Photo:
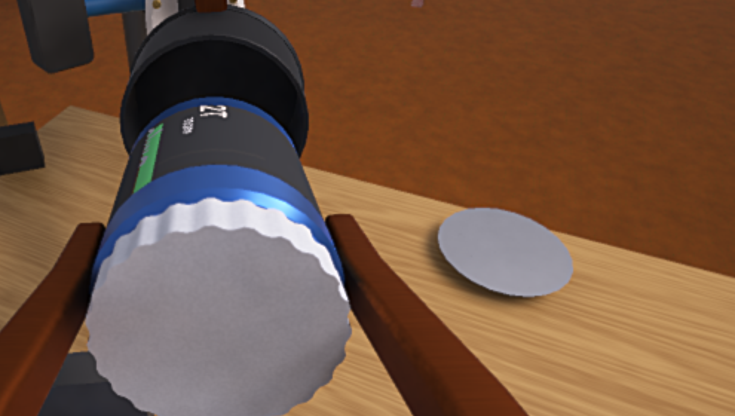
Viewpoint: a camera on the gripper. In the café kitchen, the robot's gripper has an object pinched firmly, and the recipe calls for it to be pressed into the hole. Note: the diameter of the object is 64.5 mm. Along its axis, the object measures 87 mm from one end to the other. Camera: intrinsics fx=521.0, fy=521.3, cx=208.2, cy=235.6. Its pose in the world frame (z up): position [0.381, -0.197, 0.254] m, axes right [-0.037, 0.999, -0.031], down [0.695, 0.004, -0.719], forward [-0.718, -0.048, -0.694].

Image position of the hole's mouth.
(213, 130)
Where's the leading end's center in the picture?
(213, 181)
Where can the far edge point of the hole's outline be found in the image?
(209, 203)
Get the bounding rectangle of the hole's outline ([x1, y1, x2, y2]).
[124, 40, 303, 203]
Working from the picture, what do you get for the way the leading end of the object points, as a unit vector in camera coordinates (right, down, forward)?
[-0.01, -0.51, 0.86]
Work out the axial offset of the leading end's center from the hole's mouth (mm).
22.2
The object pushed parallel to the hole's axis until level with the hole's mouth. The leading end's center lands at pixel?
(215, 151)
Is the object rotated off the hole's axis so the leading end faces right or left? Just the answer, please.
left
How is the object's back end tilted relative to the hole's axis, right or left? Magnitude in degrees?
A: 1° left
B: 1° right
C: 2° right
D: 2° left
C
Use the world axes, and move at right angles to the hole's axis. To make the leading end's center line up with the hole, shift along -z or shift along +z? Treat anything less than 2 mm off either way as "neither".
+z
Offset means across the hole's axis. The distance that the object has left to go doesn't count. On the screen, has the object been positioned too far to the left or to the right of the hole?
It has been positioned too far to the right.
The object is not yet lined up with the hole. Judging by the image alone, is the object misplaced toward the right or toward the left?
Toward the right
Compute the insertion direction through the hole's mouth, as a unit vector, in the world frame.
[-1.00, 0.00, -0.09]
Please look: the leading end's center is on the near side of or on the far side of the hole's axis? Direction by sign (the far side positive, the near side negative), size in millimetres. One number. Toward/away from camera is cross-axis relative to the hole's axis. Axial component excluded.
9.4
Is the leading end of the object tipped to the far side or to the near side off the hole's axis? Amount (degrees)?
8° to the far side
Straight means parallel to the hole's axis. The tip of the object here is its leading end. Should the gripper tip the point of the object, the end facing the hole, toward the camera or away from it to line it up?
Toward the camera
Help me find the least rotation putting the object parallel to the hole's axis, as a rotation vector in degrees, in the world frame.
[0, 8, -3]
